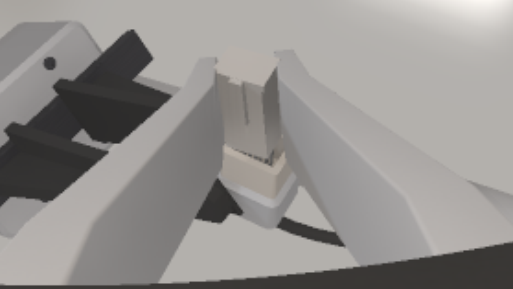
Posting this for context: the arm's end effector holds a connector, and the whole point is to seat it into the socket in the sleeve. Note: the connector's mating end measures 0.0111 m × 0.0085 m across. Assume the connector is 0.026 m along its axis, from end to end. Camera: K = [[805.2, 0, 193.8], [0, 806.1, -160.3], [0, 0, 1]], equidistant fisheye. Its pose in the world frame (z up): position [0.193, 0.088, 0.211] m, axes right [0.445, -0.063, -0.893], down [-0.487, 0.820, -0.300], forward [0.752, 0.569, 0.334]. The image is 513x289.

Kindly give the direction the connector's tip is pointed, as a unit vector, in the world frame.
[-0.02, 0.98, -0.21]
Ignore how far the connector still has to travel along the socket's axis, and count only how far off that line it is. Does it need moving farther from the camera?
Yes.
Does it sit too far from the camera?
No.
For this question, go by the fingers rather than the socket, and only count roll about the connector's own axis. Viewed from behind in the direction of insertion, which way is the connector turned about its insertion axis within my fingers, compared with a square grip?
Clockwise
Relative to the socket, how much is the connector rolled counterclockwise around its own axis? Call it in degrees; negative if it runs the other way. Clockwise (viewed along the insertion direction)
3
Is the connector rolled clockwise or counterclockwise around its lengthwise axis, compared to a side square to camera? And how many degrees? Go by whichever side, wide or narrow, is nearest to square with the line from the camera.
30 degrees clockwise
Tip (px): (254, 140)
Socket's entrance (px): (260, 144)
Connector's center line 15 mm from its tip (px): (249, 98)
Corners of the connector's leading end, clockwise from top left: (241, 122), (282, 134), (267, 160), (225, 146)
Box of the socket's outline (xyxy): [230, 122, 290, 167]
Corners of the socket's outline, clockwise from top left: (248, 122), (290, 140), (273, 167), (230, 148)
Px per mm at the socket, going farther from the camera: 3.2
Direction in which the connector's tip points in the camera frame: [0.12, 0.88, 0.47]
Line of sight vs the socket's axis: 36 degrees
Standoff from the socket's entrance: 6 mm
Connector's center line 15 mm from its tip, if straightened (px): (256, 102)
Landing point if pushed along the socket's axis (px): (253, 155)
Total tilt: 7 degrees
